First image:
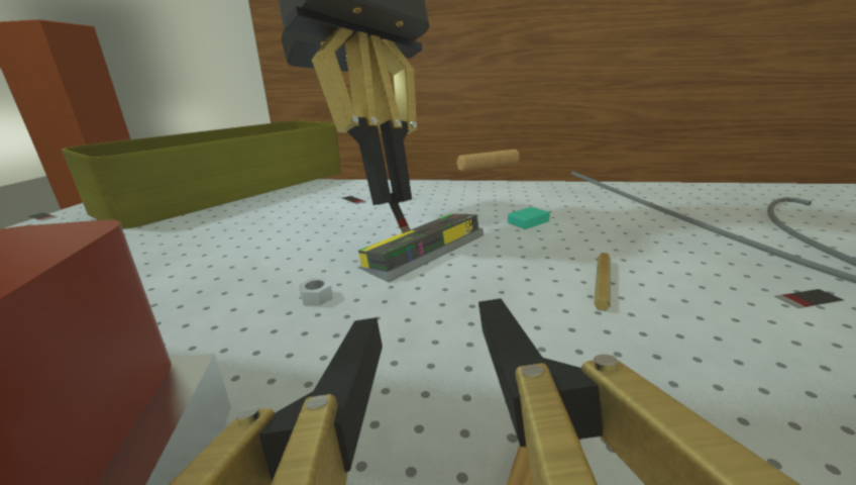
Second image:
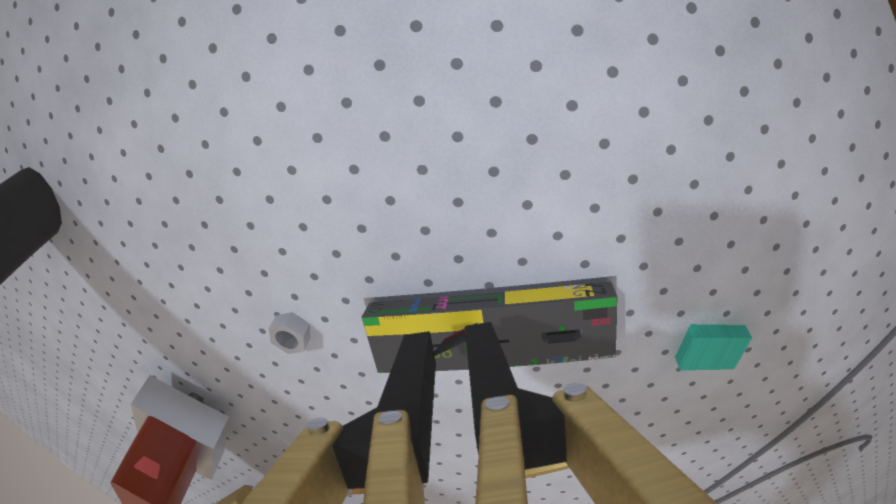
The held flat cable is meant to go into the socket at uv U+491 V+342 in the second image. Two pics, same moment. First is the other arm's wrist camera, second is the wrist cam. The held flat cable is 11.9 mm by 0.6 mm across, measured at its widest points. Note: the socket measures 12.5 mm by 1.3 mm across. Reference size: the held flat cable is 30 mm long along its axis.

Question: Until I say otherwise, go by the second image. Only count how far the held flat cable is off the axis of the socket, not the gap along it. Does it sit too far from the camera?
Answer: No.
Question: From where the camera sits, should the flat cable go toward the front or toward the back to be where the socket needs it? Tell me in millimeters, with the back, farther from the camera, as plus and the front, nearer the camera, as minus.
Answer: +4.6 mm
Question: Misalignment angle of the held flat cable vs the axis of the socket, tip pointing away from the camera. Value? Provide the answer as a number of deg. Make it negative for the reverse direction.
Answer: 21
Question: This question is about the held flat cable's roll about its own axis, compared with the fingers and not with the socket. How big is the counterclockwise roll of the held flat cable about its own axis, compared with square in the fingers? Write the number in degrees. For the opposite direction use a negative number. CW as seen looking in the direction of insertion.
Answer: 17
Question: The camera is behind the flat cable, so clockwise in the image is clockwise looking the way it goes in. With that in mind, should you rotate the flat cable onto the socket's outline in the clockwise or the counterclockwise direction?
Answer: Rotate it in the clockwise direction.
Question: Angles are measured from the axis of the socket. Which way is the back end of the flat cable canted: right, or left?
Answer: It's canted left.
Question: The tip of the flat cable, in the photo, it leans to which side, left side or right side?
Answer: right
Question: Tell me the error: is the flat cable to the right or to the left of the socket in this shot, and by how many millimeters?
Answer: To the left, 11.2 millimeters
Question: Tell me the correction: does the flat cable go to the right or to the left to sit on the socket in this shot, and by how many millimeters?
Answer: To the right, 11.2 millimeters
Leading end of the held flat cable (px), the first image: (406, 232)
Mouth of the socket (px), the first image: (423, 230)
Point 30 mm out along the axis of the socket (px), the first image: (416, 187)
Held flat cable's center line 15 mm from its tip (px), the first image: (397, 212)
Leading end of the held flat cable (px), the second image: (462, 330)
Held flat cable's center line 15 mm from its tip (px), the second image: (455, 339)
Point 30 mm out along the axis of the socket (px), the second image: (487, 397)
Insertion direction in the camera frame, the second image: [0.13, -0.39, 0.91]
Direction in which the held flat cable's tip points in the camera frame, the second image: [0.17, -0.02, 0.98]
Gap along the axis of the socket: 0.0013 m
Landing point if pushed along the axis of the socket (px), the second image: (462, 328)
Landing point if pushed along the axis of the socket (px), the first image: (407, 233)
